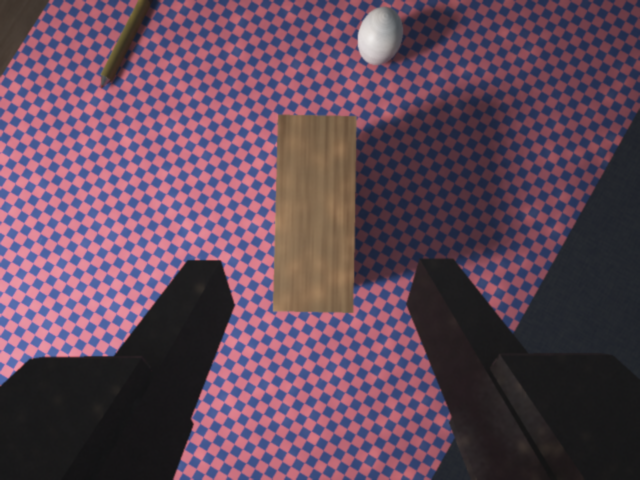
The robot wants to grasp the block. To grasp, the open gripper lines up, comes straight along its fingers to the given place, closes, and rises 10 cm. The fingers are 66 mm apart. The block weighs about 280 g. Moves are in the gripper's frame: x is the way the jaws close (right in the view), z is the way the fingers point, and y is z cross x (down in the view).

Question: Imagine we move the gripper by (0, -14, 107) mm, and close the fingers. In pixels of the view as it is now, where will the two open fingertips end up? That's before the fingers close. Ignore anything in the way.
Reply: (274, 163) and (365, 162)

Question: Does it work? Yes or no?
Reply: Yes

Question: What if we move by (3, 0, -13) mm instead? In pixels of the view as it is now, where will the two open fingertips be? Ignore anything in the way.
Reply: (226, 310) and (434, 309)

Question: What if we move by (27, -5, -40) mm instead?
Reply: (293, 400) and (613, 398)

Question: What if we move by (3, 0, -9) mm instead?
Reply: (228, 301) and (428, 300)

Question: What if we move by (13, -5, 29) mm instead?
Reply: (276, 230) and (420, 229)

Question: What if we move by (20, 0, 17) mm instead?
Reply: (289, 253) and (444, 252)

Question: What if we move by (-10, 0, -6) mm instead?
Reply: (194, 296) and (388, 294)

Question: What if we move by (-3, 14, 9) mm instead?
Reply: (237, 292) and (391, 291)

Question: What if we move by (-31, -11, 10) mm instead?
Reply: (149, 243) and (325, 242)
